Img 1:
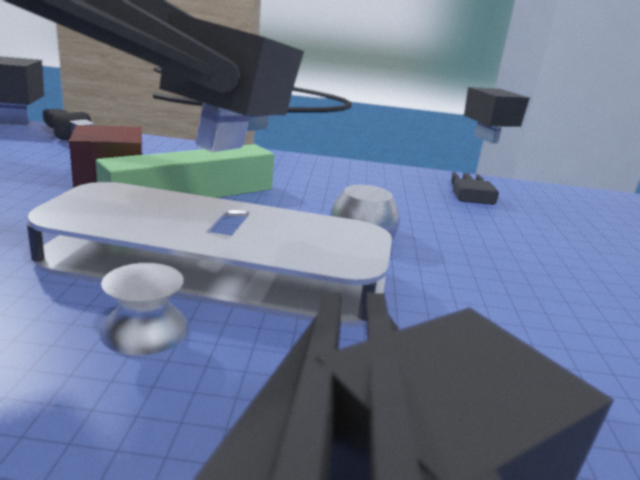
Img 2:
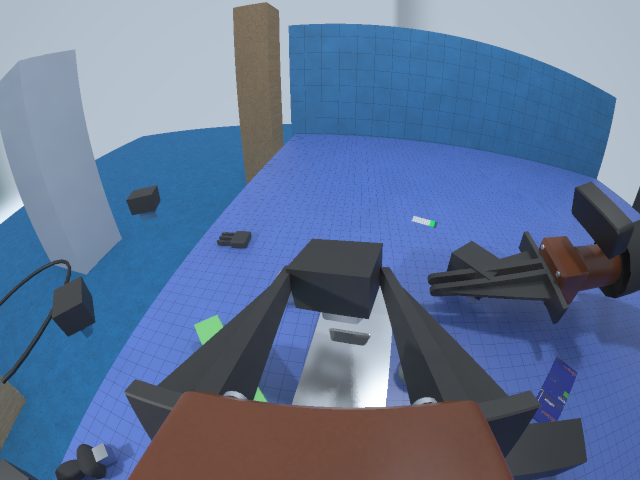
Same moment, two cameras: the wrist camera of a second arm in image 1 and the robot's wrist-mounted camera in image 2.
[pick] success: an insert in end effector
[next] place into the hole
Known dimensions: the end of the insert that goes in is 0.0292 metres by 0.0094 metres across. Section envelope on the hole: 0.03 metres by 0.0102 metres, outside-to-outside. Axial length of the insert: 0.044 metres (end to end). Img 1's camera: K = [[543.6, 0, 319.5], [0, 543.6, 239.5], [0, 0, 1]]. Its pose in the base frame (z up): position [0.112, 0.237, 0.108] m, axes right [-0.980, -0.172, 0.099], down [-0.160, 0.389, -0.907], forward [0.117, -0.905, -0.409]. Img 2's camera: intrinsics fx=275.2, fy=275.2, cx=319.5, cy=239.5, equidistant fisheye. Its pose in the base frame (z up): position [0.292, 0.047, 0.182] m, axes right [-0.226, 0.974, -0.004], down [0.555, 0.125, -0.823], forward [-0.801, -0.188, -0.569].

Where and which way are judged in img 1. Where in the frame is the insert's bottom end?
(218, 146)

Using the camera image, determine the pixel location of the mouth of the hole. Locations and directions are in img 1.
(227, 222)

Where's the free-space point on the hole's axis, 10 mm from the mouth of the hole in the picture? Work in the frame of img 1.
(228, 199)

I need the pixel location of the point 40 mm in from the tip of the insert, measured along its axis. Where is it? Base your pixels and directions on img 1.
(240, 43)

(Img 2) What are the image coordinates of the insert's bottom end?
(342, 317)

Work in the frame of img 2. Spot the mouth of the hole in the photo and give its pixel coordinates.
(349, 337)

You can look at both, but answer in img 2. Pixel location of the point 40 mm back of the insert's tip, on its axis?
(337, 261)

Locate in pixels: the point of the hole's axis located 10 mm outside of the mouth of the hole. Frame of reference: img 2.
(350, 328)

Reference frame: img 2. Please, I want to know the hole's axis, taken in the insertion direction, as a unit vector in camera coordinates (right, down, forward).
[0.00, 0.82, 0.57]

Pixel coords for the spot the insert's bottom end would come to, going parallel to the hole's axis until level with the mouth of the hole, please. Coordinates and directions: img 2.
(339, 343)

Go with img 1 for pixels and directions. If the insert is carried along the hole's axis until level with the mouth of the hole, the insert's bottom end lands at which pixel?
(216, 215)

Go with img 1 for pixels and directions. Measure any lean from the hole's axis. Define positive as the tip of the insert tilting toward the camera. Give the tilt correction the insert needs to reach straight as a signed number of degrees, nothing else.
-5

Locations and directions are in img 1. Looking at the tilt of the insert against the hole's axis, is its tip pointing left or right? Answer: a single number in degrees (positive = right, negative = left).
-10

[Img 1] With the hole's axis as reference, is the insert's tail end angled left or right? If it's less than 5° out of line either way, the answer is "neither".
Right

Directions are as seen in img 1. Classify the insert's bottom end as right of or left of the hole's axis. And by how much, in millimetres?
Left, 4.6 mm

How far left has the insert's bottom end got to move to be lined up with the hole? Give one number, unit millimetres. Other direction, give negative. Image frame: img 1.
-4.6

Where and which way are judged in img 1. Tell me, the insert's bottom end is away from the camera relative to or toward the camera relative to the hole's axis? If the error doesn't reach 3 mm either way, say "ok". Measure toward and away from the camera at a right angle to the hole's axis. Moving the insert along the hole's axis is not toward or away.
Away

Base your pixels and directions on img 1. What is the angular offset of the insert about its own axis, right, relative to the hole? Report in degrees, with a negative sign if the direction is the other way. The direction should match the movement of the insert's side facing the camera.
-7

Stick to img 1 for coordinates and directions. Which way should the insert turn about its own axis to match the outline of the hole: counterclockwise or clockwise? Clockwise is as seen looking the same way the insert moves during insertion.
Counterclockwise

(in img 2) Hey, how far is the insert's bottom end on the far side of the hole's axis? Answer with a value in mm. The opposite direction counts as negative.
-6.2

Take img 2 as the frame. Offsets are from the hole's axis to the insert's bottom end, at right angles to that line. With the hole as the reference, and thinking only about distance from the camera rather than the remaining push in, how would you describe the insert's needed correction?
Further from the camera
